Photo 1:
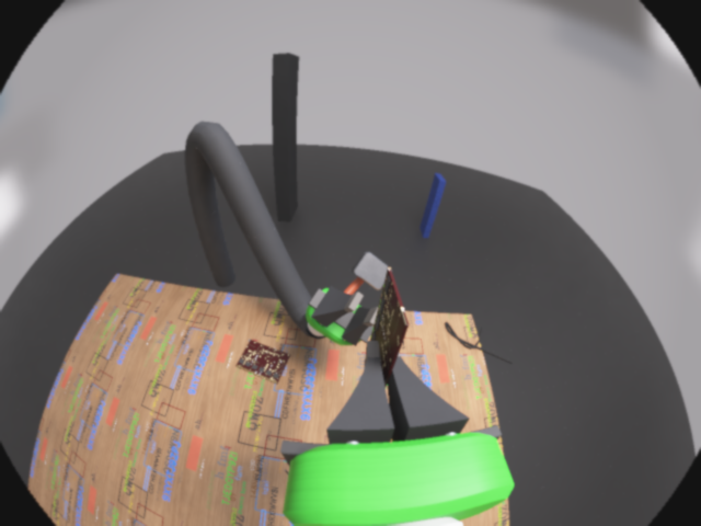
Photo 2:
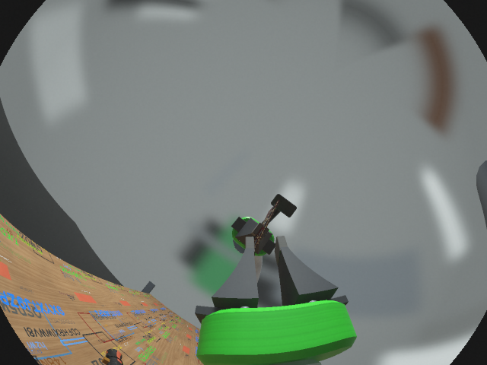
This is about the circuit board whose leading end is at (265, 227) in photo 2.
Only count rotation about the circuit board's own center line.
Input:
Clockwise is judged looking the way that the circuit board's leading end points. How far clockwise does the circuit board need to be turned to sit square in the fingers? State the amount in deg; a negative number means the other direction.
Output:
-9
